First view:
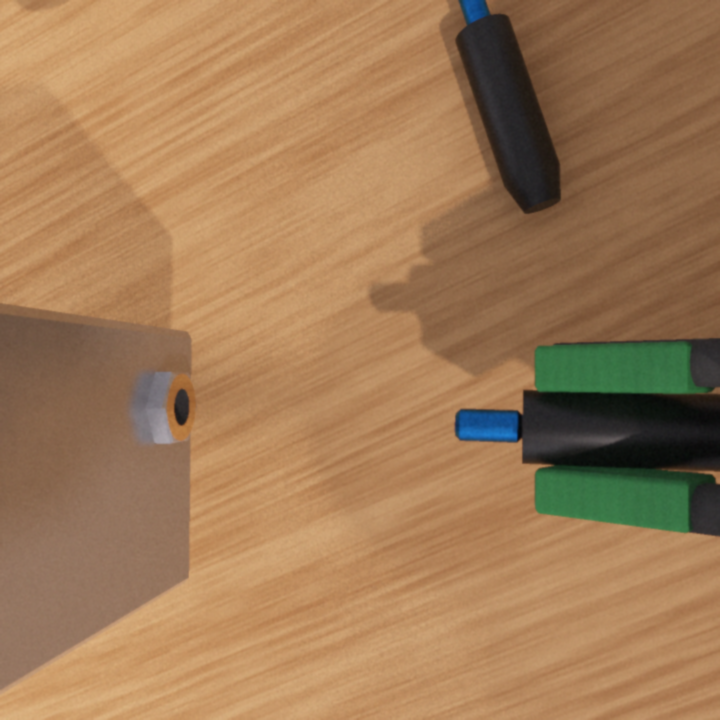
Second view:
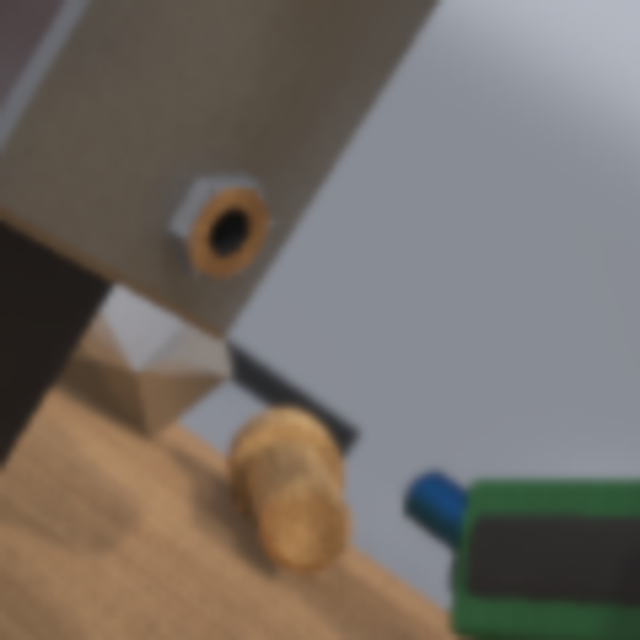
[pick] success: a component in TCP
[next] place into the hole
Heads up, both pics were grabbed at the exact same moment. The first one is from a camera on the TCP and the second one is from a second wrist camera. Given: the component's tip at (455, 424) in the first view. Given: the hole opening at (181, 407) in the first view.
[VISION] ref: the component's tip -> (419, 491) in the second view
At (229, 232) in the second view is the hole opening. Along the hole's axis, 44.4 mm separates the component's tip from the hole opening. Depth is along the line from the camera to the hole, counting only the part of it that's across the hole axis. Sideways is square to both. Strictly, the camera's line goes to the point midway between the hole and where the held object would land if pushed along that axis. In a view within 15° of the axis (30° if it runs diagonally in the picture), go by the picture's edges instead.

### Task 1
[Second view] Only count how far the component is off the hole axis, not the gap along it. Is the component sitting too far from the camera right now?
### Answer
No

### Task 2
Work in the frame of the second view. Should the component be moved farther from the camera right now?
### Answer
Yes
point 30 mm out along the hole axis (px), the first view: (358, 409)
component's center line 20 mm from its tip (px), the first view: (578, 428)
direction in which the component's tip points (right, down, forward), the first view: [-0.98, -0.01, 0.20]
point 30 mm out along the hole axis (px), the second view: (399, 340)
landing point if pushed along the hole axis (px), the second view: (163, 304)
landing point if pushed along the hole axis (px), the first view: (207, 420)

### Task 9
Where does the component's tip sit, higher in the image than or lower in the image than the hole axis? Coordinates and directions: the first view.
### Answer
lower

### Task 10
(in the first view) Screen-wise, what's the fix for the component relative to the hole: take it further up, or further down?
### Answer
Take it further up on the screen.
